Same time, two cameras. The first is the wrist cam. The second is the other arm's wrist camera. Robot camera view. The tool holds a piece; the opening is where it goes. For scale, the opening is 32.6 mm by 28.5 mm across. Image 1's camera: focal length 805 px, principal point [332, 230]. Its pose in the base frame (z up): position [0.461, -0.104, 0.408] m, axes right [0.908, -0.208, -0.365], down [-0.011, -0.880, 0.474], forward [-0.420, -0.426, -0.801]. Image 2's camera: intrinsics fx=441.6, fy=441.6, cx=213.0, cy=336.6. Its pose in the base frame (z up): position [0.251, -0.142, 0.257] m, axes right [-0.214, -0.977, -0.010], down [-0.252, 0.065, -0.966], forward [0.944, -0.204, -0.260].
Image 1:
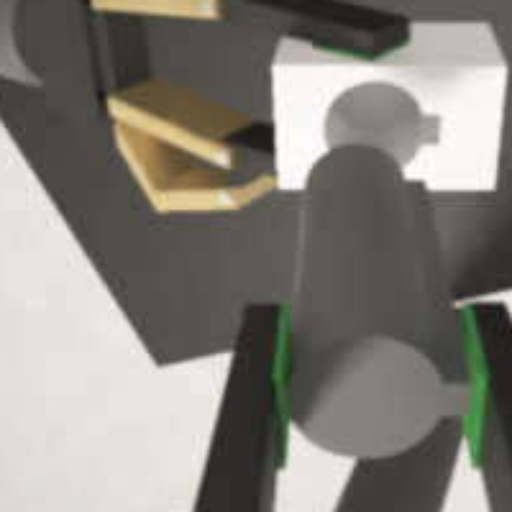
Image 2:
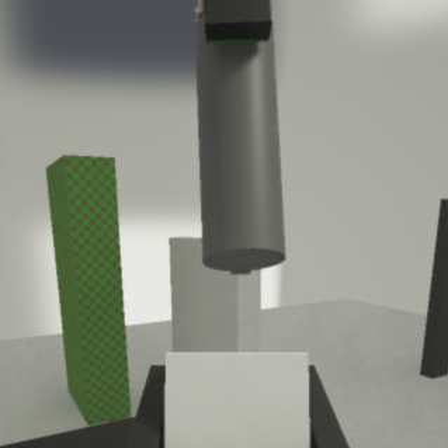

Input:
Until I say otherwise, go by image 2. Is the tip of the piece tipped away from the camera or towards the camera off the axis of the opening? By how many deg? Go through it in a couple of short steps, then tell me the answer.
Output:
Tip at [244, 260]
50 mm back along its center line: [237, 108]
If it were straight, that would be at [243, 105]
The difference has a component of 3.0 px away from the camera
At about 1.85 px/mm, that's 3.0 / 1.85 = 1.6 mm
Its back end leans asin(1.6 / 50) = 2° that way, so its tip points towards the camera
=> towards, 2 degrees
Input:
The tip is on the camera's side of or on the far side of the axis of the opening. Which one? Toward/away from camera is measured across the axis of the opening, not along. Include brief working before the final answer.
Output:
Image 2: tip at [244, 260], opening at [232, 355]
Image 1: tip at [355, 191], opening at [374, 130]
Let g be the gap along the axis, d the offset away from image 2's camera, and s the offset to the right in image 2
s ≈ 3.7 mm
In image 2 it looks 29.2 mm out along the axis: 1.0 g - 0.03 d = 29.2
In image 1 it looks -4.8 mm across the axis (right is positive): 1.0 d - 0.08 s = -4.8
Solving: g = 29.1 mm, d = -4.5 mm
=> camera's side
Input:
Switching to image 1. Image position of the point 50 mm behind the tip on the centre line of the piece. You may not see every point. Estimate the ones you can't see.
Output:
[360, 307]
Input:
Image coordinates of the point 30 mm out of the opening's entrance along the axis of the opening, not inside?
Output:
[374, 181]
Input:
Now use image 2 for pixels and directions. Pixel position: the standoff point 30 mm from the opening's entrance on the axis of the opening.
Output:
[232, 261]
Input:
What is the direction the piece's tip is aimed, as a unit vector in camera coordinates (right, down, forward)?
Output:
[0.04, 0.99, -0.11]
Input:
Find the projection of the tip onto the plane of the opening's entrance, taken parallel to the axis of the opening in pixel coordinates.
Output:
[244, 355]
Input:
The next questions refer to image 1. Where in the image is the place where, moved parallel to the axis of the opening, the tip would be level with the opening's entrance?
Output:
[356, 141]
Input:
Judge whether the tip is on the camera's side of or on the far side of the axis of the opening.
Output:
far side
